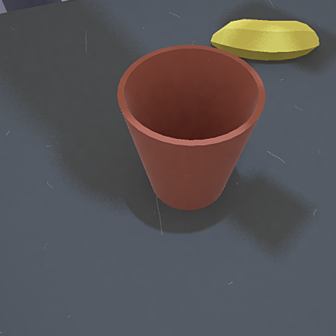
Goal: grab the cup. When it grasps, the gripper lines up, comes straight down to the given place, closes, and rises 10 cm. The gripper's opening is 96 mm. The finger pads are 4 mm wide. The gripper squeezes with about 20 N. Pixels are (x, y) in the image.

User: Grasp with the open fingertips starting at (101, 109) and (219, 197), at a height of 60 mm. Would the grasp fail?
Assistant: Yes.
